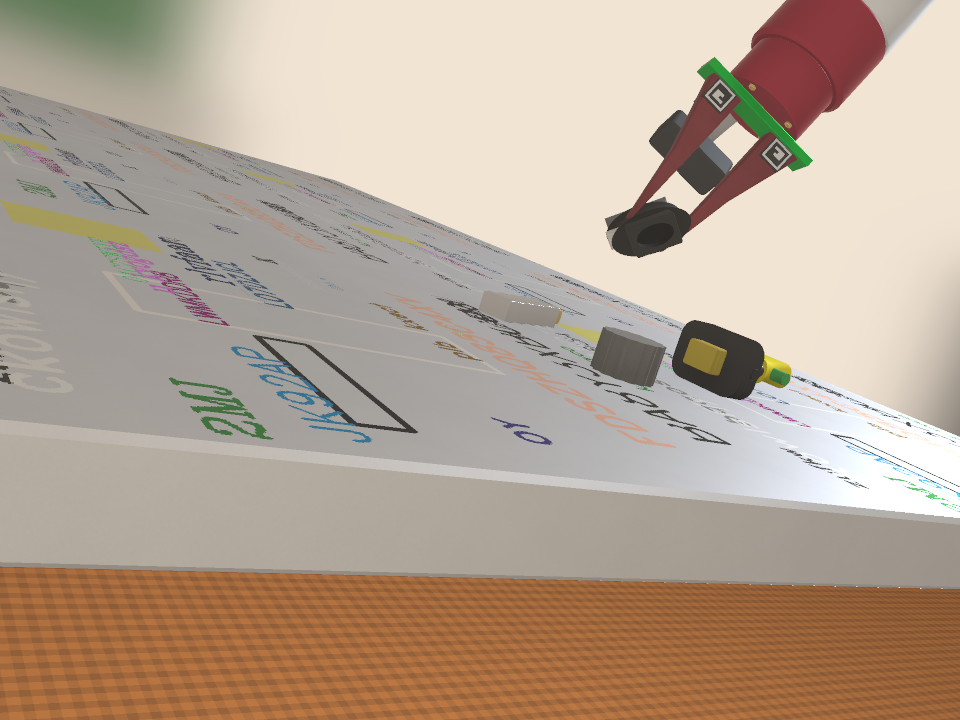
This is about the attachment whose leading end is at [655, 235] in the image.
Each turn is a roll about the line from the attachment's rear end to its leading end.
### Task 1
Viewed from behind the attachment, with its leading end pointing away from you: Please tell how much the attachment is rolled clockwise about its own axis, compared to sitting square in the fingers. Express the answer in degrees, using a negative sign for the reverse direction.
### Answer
-26
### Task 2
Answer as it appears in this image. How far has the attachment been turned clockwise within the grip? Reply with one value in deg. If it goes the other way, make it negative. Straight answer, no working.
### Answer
+26
